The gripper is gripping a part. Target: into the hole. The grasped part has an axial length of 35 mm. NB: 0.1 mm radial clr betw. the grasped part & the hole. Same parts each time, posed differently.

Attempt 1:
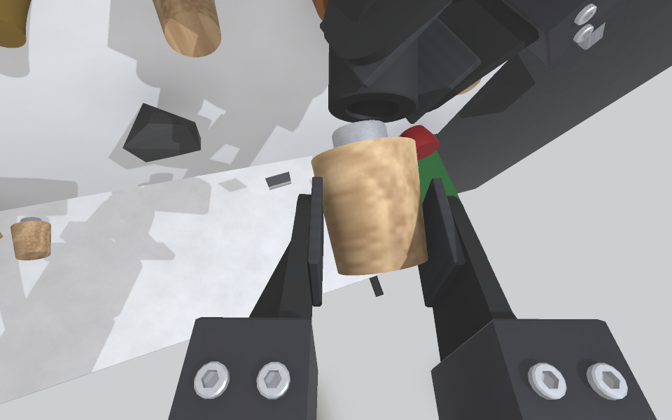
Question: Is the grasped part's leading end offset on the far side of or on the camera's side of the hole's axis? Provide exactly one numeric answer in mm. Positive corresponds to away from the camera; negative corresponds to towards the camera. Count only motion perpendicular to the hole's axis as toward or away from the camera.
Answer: -2.3

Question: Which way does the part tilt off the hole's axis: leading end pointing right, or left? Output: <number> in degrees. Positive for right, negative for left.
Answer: -10.2

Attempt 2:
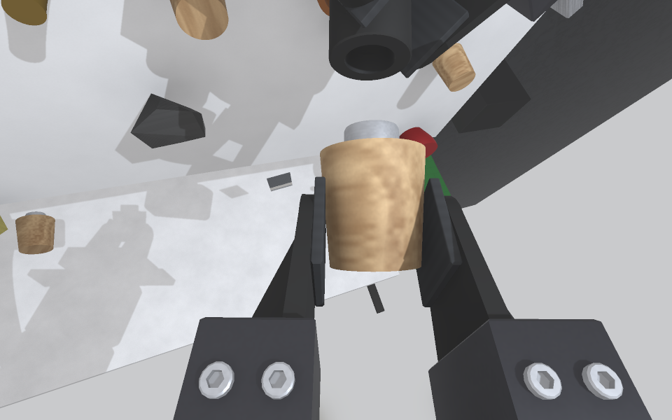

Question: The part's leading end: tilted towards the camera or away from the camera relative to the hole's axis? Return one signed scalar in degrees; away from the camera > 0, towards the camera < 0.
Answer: -1.9

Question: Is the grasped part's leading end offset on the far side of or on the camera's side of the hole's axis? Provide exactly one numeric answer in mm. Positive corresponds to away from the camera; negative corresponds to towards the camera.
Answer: -6.2

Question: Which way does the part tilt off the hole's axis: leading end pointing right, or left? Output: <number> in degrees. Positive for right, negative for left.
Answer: -1.4

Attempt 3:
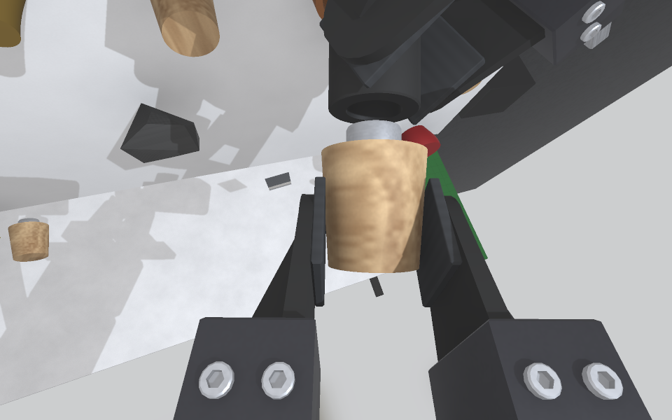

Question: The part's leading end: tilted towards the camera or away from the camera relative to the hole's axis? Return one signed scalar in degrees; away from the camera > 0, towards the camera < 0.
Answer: 0.0

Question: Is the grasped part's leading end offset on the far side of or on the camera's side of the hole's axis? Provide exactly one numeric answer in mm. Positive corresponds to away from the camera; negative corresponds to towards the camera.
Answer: 0.0

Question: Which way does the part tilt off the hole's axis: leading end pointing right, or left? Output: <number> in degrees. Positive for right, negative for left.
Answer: 0.0

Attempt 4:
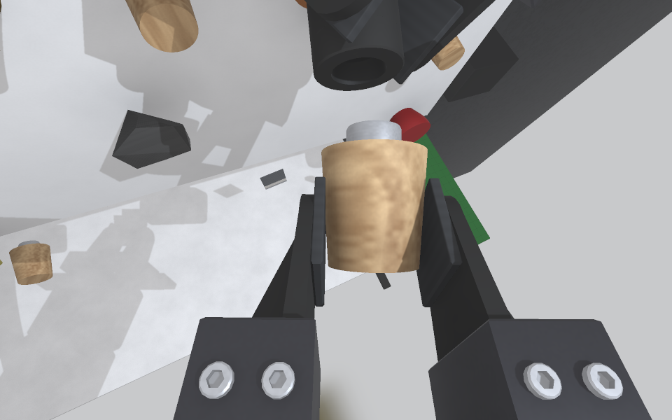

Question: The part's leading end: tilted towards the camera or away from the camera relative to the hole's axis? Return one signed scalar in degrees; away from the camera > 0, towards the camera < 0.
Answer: 1.1

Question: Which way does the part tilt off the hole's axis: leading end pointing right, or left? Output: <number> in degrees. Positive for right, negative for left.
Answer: 6.2

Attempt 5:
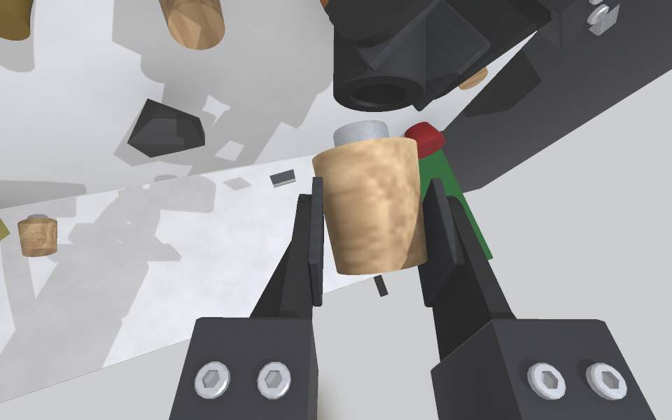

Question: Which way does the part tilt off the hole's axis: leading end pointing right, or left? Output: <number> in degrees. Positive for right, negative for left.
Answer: -9.3

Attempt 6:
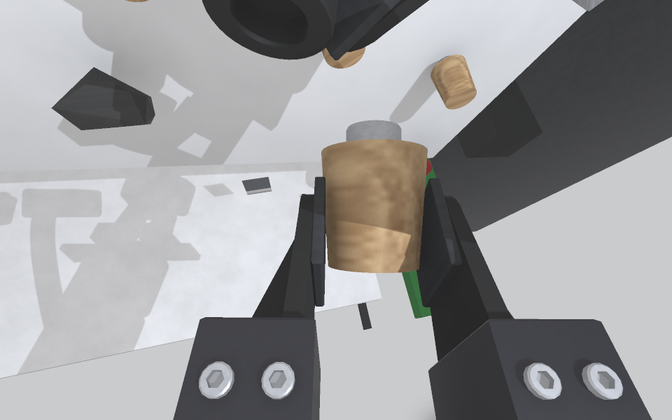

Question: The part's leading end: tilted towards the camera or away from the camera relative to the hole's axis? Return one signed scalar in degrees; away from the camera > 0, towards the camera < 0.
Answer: -4.2

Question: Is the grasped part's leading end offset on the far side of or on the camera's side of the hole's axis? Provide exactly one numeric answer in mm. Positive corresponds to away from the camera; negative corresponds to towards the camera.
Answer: 23.2

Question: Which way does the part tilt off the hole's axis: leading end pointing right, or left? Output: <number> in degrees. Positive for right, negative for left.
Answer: -7.3

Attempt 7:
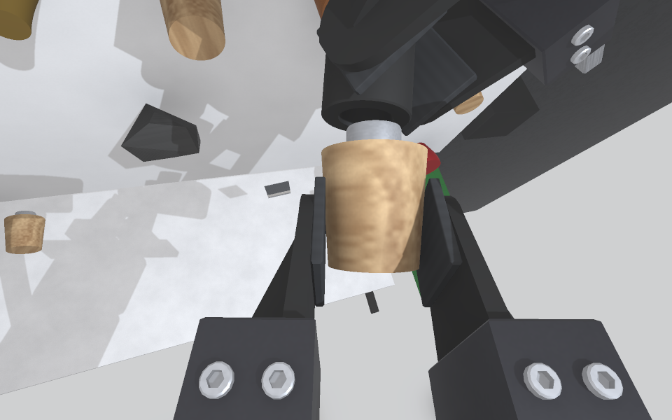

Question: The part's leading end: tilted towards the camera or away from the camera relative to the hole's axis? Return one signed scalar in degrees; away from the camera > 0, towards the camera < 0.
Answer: -2.7

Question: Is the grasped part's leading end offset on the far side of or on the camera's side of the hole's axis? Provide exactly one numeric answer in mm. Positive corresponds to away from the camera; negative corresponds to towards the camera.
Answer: -1.0

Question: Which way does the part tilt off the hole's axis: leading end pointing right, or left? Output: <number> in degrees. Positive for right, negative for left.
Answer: -3.2

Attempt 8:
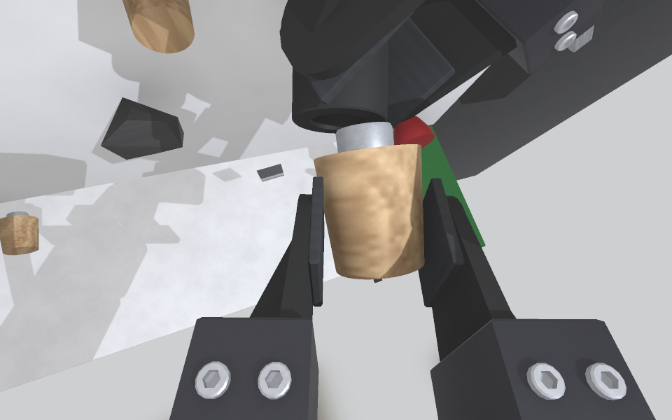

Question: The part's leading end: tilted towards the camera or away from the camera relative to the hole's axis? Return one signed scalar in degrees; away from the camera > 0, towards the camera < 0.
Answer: -5.0

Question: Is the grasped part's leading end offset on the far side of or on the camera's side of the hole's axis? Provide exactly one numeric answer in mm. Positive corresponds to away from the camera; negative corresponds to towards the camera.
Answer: 0.5

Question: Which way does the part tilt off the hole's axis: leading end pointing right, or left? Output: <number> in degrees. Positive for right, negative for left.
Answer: -7.7
